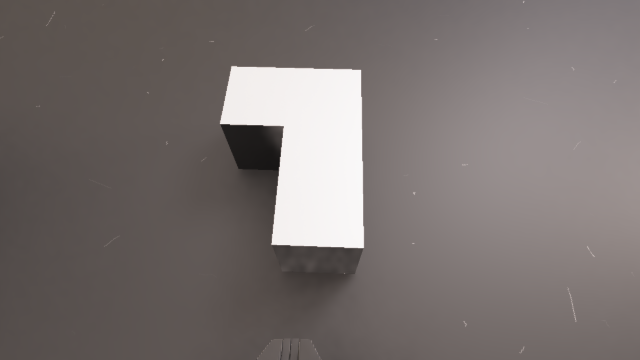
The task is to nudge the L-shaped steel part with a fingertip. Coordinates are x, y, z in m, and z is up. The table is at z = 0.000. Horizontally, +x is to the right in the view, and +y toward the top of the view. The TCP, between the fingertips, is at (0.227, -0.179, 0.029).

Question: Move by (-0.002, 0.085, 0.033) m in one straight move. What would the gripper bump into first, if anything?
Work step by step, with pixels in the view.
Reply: Path of the gripper's tip: (291, 344) to (286, 45)
Height above the table: 0.029 m to 0.062 m
Nothing is in the way.
Answer: Nothing
